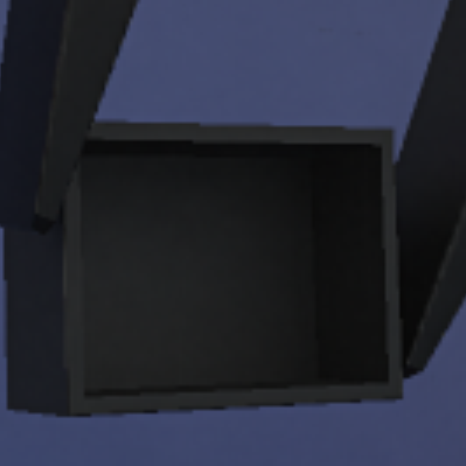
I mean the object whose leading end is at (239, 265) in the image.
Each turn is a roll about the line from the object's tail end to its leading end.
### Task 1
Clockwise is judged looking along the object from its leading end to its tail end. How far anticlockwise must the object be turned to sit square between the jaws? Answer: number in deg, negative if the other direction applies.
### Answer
-20
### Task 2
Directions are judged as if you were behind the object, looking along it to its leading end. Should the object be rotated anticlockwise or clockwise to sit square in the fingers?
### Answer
Anticlockwise
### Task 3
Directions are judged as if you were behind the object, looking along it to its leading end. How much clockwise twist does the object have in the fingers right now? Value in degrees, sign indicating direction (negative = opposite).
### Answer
+20
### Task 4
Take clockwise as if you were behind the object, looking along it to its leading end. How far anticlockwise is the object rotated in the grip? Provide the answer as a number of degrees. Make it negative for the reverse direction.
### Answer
-20
